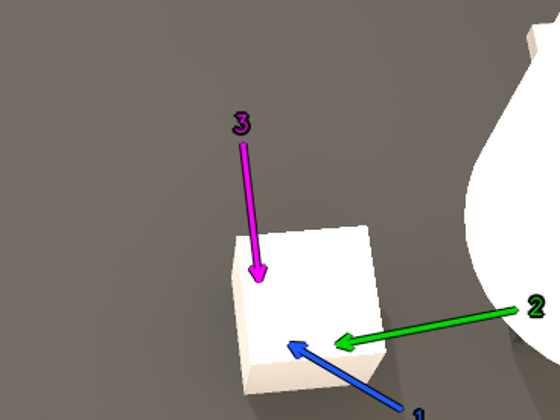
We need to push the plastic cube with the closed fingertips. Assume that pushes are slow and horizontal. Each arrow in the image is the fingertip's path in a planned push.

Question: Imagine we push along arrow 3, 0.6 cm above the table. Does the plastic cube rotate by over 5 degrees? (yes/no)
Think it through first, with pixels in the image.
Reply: The push goes from (243, 144) to (259, 279).
In the image, it goes mostly down.
The center of mass is at (303, 312). Projected to the push's height, it's at (300, 322).
The push's line passes left of the center of mass.
Pushing down, left of the center of mass, turns it counterclockwise.
Answer: yes
